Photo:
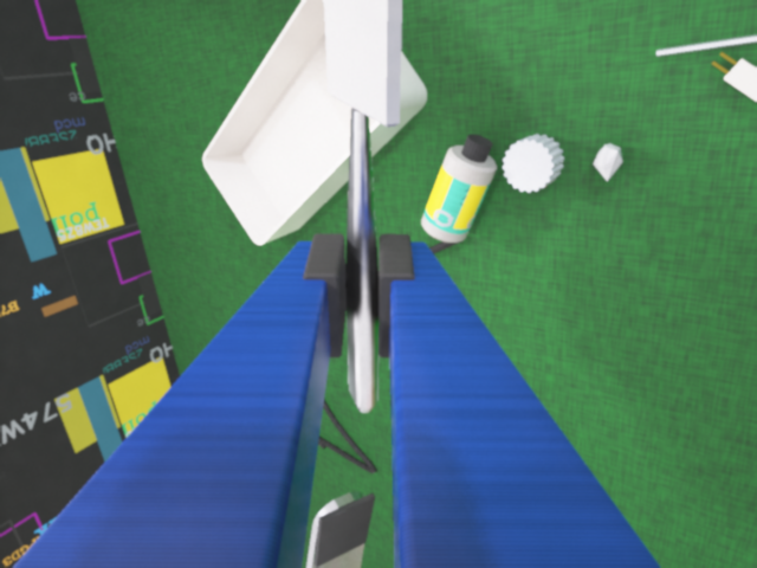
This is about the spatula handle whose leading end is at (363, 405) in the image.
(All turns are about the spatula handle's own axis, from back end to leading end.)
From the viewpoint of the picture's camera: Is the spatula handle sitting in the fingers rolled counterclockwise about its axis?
Yes
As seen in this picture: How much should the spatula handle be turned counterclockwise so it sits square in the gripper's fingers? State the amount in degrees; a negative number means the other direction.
-24
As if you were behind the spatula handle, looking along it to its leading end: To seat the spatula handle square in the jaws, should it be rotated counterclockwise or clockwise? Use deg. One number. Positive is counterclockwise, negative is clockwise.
-24
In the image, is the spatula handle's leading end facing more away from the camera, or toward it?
Away
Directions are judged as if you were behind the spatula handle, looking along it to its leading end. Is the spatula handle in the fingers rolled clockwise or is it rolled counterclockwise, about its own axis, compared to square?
Counterclockwise
